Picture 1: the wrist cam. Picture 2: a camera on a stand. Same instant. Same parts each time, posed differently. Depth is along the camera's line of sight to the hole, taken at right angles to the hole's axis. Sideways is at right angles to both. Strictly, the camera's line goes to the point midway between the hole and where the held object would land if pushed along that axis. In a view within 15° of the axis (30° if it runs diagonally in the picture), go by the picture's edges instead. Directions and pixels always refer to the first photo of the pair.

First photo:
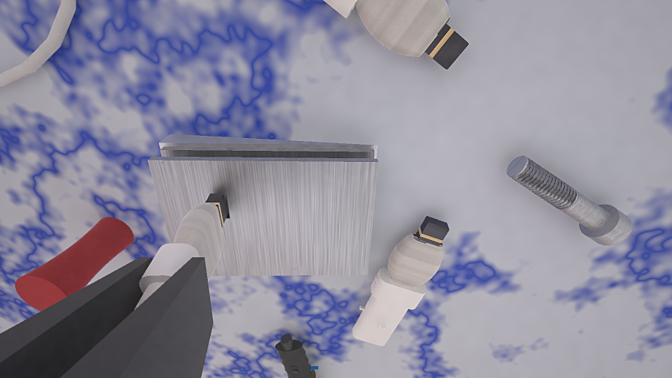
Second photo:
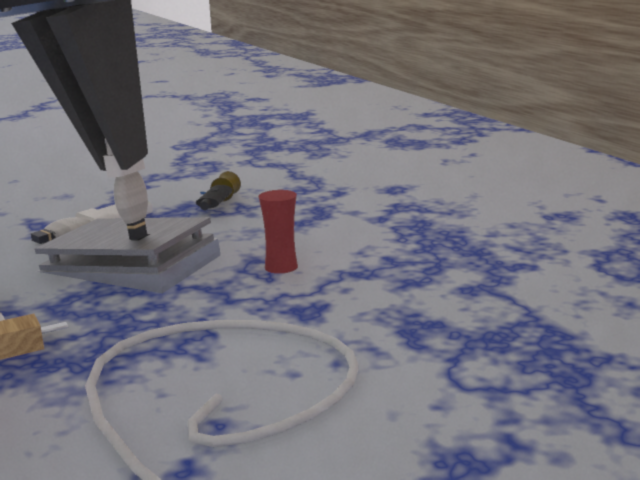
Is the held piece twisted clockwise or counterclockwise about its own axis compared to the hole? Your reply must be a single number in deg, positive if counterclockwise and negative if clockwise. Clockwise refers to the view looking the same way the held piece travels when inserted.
0

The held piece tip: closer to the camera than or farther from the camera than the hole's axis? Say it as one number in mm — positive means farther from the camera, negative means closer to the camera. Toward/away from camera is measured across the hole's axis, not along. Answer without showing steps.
-1.3

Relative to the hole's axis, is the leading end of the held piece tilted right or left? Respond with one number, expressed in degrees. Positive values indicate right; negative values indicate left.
-2

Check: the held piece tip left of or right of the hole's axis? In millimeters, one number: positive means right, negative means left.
-0.9

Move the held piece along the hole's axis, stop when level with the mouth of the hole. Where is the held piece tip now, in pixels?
(219, 202)

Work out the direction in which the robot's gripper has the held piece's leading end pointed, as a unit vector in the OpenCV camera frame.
[-0.04, -0.53, 0.85]

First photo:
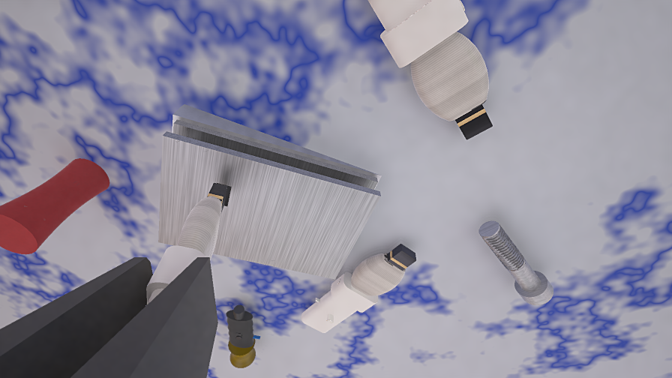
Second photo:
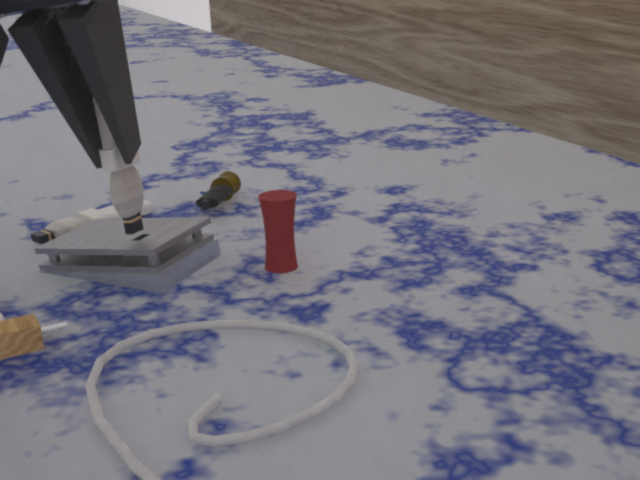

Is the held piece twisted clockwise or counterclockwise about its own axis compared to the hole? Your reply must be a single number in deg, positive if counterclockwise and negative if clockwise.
1

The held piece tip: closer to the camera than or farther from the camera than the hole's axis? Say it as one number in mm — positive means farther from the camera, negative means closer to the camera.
-3.5

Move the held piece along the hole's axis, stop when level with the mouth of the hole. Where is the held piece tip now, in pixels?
(222, 186)

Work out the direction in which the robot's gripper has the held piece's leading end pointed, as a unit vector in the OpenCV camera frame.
[-0.01, -0.62, 0.78]

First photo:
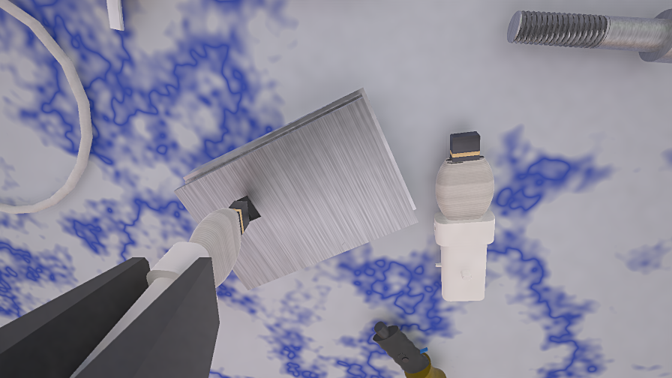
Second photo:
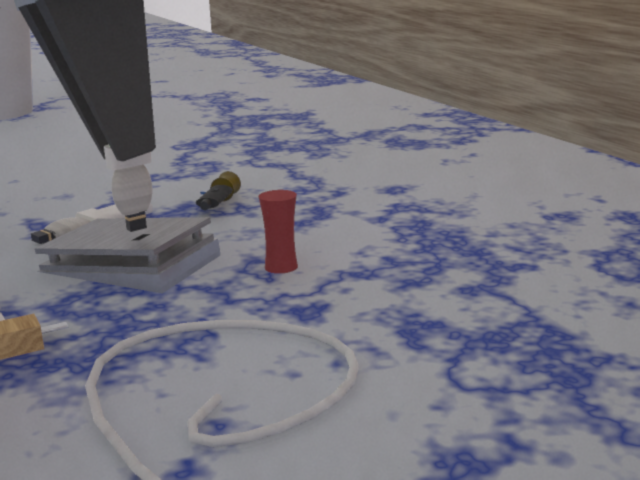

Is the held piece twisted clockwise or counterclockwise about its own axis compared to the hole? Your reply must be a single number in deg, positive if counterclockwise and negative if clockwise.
-28

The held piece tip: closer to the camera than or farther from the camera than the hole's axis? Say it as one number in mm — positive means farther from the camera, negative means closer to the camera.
-0.8

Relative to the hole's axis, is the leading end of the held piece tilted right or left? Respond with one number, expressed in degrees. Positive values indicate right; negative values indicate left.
3

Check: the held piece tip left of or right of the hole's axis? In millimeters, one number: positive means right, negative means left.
-1.2

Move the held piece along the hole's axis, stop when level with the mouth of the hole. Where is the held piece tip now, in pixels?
(246, 205)

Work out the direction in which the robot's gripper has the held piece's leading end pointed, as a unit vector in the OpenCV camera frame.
[0.11, -0.45, 0.89]

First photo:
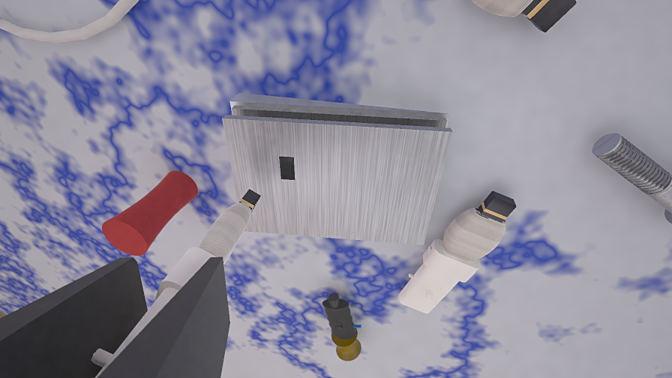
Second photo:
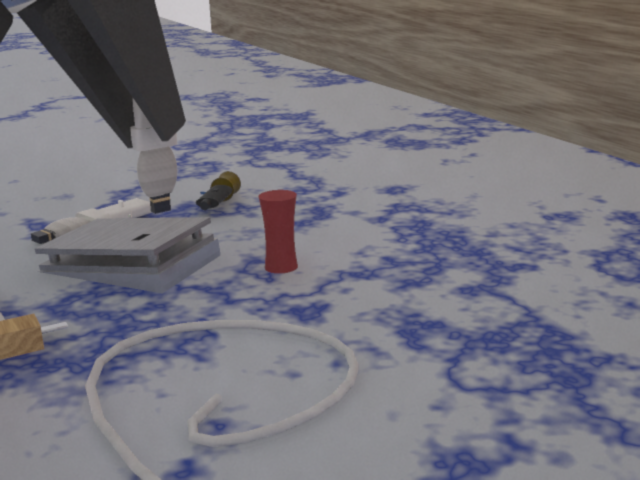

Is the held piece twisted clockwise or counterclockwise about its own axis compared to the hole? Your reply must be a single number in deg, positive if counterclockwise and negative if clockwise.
-29

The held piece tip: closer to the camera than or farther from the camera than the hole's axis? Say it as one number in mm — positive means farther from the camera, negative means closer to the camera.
9.6

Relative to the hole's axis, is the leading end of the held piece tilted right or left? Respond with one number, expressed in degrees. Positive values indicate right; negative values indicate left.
7

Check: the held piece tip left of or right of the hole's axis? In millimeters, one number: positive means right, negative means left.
-6.3

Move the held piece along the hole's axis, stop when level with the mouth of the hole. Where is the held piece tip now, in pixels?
(260, 181)

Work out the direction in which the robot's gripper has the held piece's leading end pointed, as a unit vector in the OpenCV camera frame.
[0.21, -0.56, 0.80]

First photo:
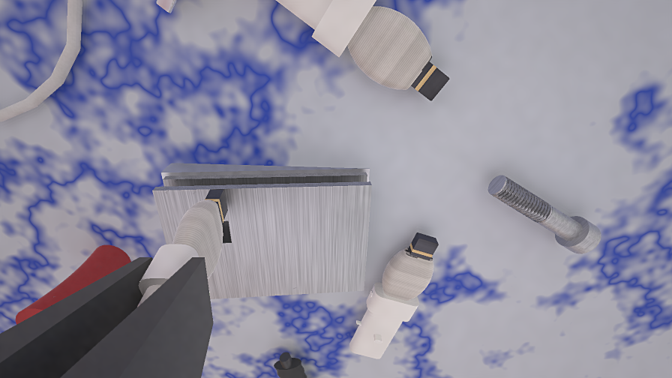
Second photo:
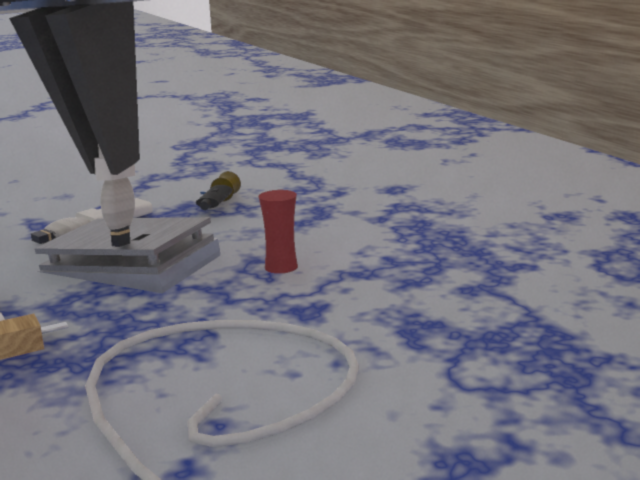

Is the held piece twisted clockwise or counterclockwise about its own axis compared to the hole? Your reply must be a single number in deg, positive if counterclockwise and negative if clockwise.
0

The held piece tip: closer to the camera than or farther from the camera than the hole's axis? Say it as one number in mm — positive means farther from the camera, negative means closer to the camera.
-12.1

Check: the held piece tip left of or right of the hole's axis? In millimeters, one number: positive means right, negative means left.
-5.1

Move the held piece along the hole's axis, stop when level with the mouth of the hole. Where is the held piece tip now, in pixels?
(220, 198)

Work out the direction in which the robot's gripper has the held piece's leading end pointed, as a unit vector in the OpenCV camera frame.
[-0.03, -0.57, 0.82]

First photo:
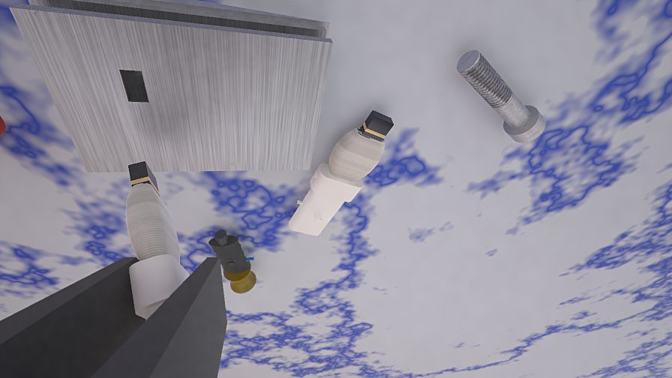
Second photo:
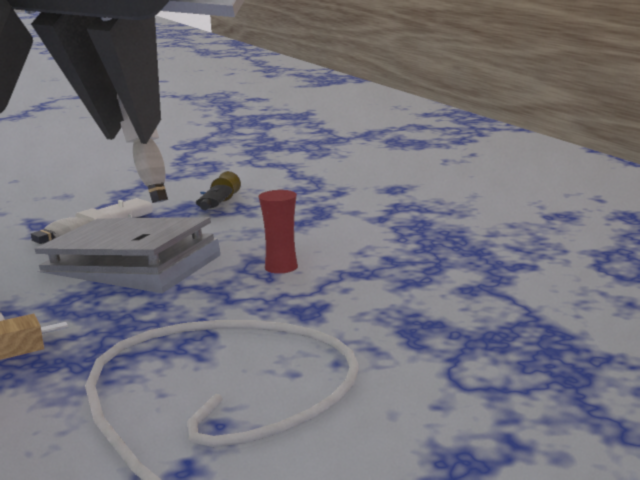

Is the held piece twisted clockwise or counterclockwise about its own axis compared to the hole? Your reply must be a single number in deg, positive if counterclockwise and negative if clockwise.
7

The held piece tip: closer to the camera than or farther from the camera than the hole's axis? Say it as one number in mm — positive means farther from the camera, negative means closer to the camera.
17.7

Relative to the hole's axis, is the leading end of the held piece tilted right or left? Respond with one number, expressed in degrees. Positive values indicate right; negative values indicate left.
-17

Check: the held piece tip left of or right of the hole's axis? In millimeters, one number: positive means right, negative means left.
7.1

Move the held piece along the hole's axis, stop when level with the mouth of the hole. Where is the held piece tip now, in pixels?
(149, 145)

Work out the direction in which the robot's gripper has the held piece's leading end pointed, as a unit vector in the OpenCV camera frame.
[-0.41, -0.81, 0.42]
